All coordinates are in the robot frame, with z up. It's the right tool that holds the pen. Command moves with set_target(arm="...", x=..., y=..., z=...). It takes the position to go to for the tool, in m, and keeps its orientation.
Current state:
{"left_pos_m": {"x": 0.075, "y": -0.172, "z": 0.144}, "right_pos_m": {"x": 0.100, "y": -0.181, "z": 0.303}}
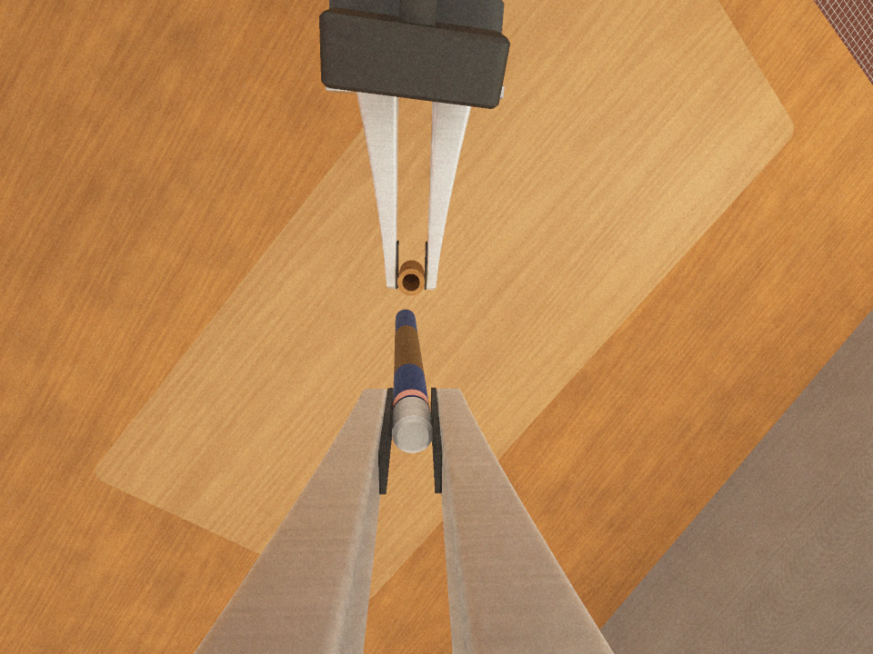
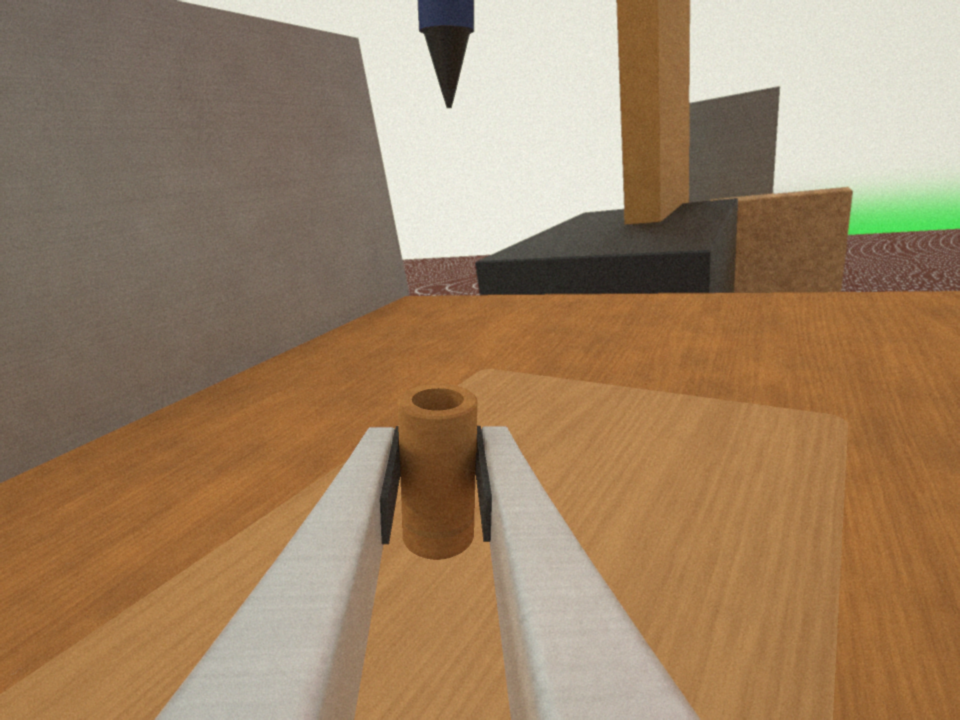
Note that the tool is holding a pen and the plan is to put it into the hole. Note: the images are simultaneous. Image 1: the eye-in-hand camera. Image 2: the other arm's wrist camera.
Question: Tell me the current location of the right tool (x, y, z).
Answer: {"x": 0.100, "y": -0.181, "z": 0.303}
